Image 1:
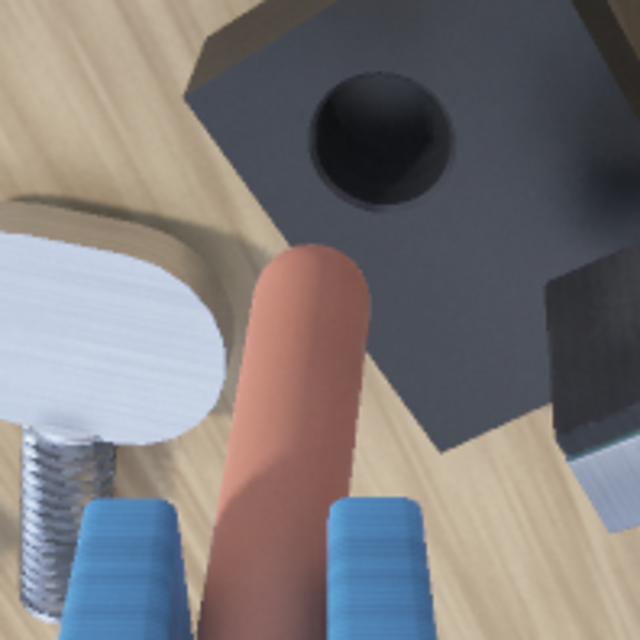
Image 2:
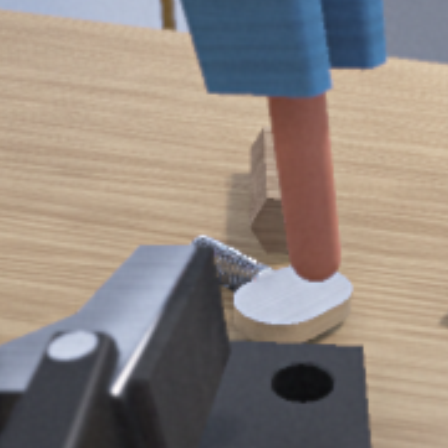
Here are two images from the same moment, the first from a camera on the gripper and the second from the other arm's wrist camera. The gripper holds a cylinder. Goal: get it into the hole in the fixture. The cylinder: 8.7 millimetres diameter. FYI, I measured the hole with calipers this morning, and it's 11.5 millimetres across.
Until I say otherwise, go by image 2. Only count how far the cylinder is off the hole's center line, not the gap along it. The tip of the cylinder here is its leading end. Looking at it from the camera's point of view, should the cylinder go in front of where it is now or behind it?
front
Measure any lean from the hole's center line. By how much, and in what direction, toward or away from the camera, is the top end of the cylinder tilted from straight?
4° away from the camera
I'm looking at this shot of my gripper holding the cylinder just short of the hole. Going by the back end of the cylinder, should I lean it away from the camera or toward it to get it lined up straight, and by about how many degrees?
Toward the camera, 4°
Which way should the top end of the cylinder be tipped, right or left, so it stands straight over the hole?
It should be tipped right.
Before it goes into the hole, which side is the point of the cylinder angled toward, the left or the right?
It's angled toward the right.
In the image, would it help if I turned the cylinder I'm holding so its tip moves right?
No
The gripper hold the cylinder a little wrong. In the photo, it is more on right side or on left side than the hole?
Right side
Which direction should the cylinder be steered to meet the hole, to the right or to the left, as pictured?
It should be steered to the left.
